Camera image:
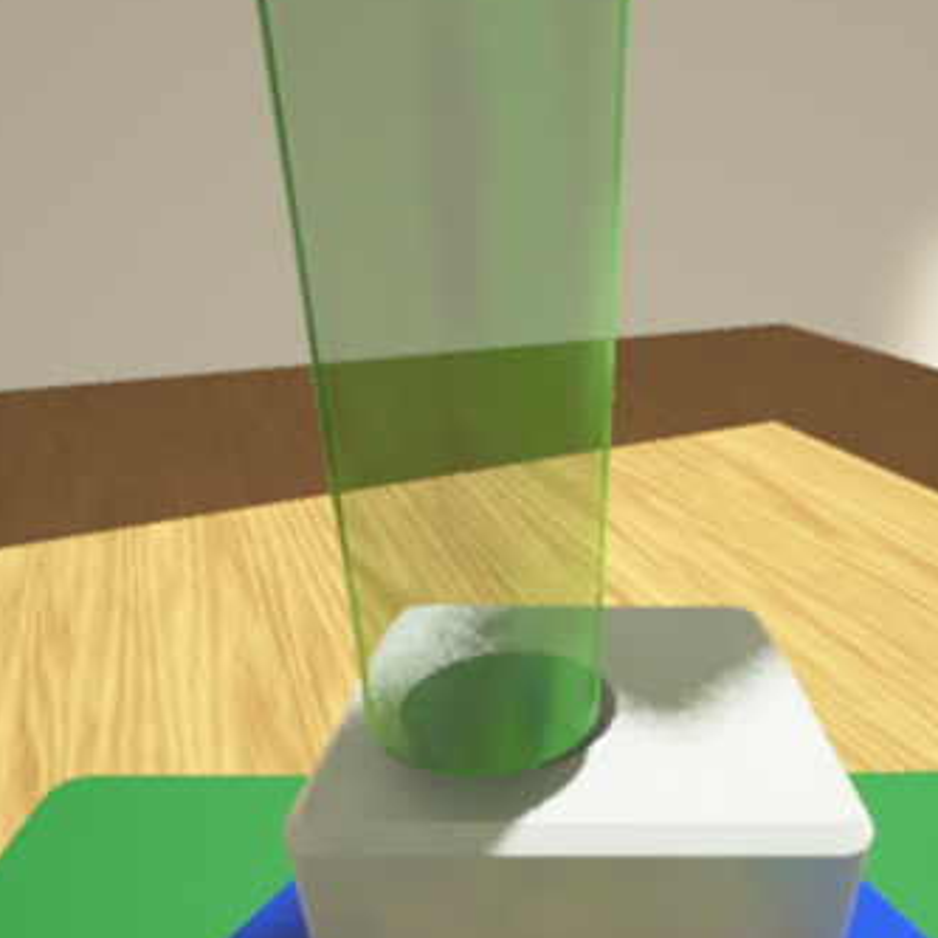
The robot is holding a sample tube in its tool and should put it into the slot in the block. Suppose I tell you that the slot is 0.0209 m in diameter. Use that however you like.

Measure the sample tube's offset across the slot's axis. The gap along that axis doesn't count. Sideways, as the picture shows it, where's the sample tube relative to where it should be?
Too far left

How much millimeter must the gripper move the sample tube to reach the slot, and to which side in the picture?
2.3 mm to the right

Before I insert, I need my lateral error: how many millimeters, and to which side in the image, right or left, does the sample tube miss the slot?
2.3 mm, left

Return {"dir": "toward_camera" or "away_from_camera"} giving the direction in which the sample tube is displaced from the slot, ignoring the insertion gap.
{"dir": "toward_camera"}

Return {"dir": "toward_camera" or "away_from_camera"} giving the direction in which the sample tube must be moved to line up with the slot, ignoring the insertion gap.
{"dir": "away_from_camera"}

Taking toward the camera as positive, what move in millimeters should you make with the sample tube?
-5.6 mm
